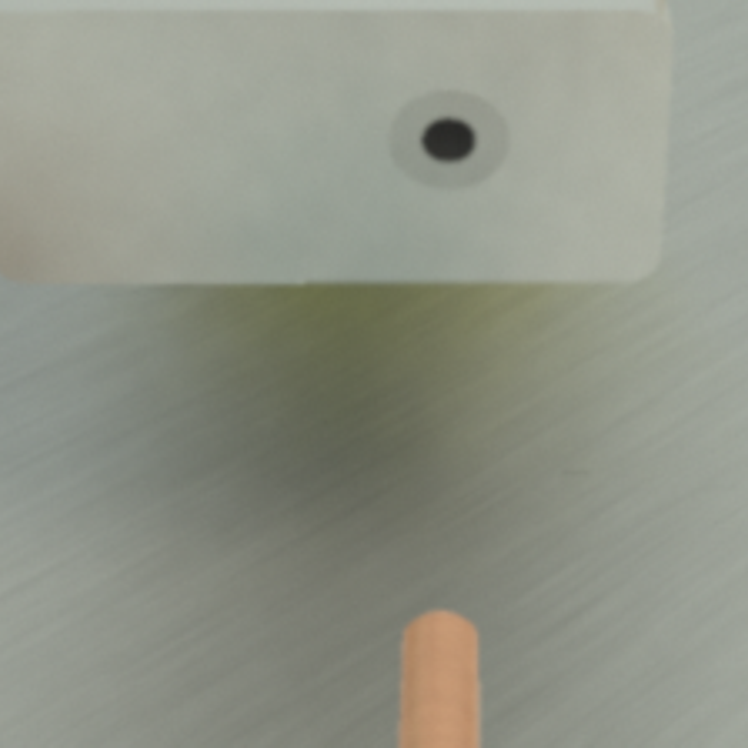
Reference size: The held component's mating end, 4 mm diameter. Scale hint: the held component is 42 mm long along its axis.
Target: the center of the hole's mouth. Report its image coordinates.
(448, 140)
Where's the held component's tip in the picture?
(440, 629)
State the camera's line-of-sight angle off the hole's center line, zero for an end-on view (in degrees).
37 degrees
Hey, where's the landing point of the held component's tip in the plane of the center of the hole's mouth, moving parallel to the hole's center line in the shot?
(448, 140)
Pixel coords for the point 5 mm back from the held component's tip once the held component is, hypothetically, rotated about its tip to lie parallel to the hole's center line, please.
(439, 716)
